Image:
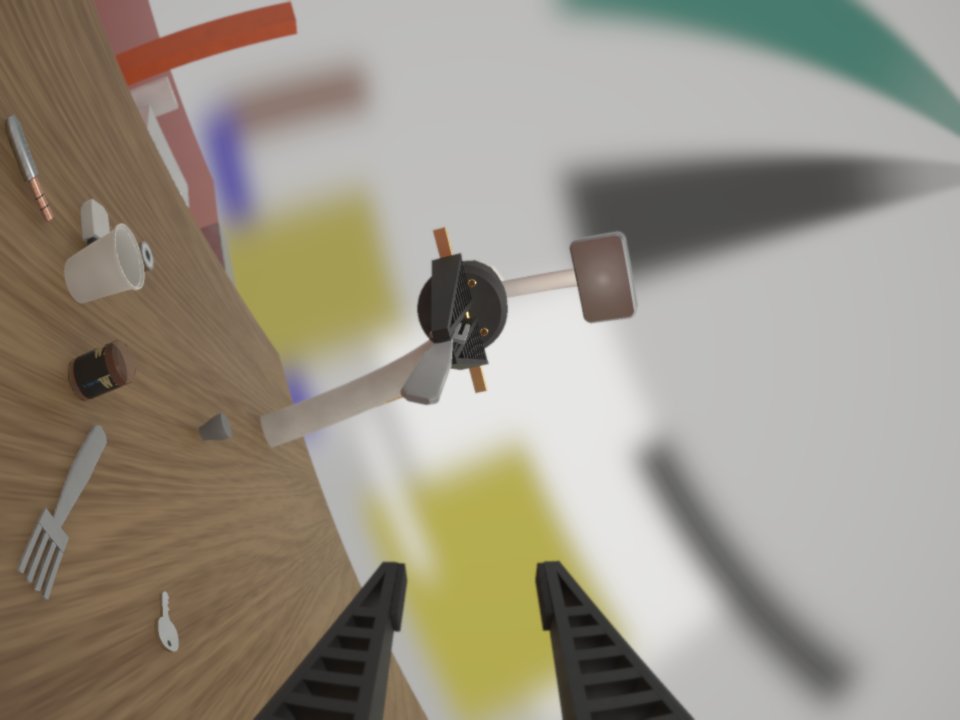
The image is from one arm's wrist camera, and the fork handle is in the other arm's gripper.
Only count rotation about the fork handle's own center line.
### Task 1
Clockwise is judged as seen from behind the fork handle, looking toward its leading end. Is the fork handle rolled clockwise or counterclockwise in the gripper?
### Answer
counterclockwise
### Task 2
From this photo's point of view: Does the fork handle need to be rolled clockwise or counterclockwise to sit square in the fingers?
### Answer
counterclockwise
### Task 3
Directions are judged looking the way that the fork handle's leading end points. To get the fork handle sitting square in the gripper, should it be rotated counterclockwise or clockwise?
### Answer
clockwise
